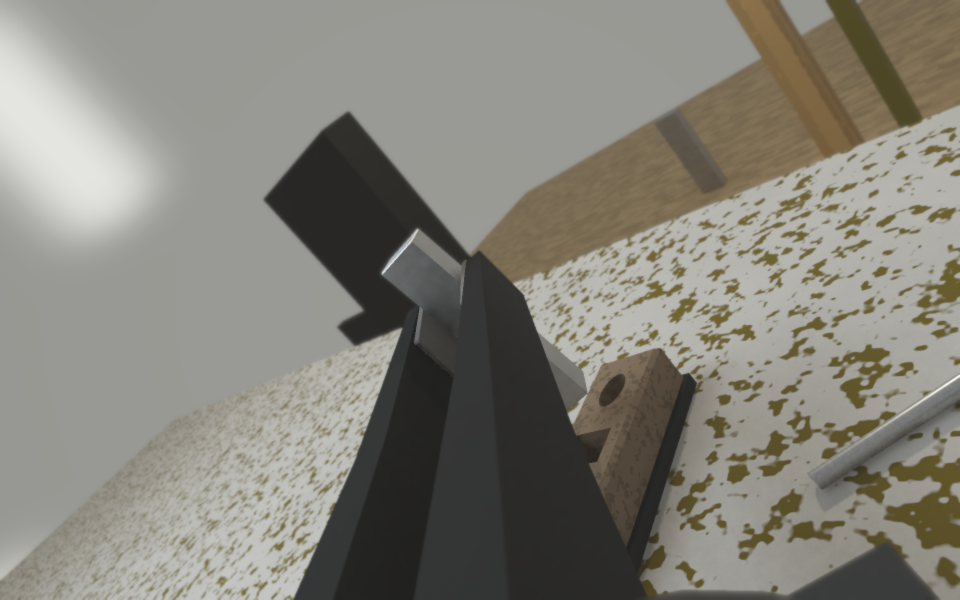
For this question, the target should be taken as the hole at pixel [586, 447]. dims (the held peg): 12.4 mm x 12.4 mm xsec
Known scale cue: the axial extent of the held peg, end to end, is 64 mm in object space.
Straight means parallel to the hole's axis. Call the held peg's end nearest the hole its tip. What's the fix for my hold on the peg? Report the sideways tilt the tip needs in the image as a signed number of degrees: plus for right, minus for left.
-9°
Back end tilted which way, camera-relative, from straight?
Away from the camera.
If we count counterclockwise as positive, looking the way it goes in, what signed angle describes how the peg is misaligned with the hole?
30°
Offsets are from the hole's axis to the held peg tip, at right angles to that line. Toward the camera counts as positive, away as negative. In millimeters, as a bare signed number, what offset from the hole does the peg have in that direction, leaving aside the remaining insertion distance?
-6.7
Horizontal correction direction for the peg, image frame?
left
